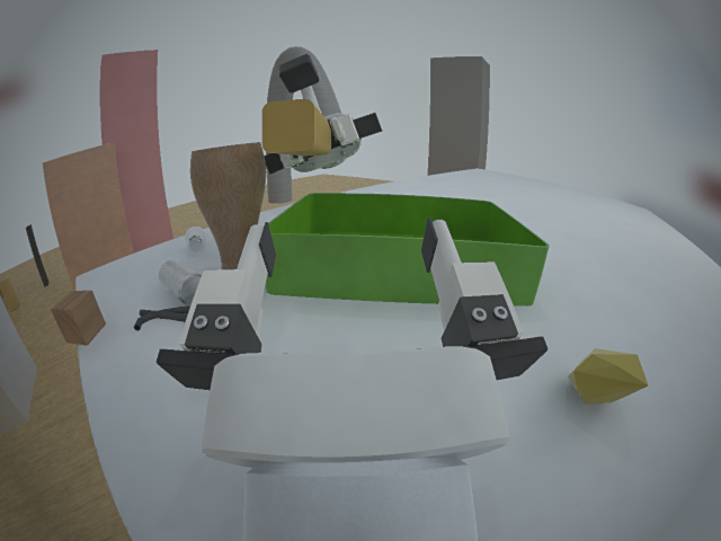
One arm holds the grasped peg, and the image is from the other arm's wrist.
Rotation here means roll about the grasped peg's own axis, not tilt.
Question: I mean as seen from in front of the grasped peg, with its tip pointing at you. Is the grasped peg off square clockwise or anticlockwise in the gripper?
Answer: Clockwise
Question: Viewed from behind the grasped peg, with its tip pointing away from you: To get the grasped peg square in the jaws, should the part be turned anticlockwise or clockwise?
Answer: Clockwise
